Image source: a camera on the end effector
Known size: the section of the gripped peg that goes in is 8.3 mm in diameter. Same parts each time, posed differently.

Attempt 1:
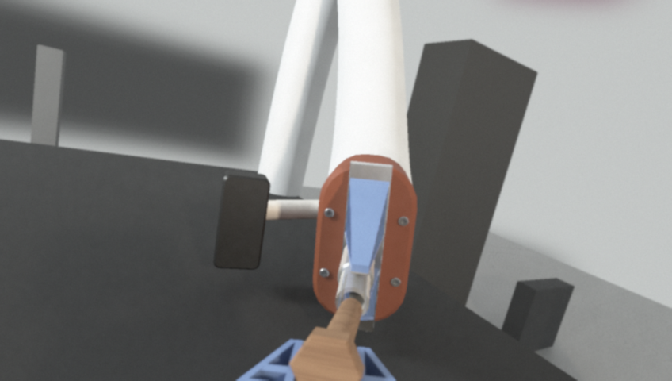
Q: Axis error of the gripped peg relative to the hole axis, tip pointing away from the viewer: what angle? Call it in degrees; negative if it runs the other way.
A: +15
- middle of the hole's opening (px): x=352, y=303
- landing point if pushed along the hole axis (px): x=351, y=303

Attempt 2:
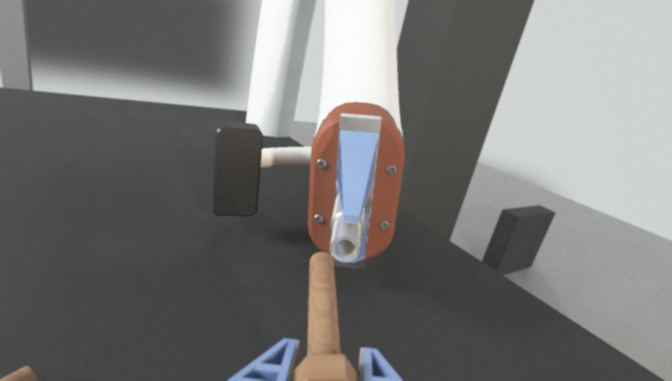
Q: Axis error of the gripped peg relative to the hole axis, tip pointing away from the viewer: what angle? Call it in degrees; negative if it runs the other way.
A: -1
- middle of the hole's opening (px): x=344, y=249
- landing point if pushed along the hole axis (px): x=328, y=230

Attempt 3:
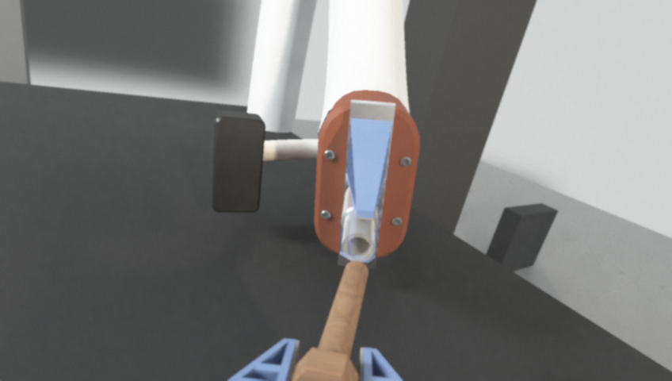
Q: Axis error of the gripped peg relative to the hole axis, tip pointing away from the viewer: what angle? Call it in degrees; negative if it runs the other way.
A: +3
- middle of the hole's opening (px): x=358, y=247
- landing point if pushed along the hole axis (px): x=357, y=255
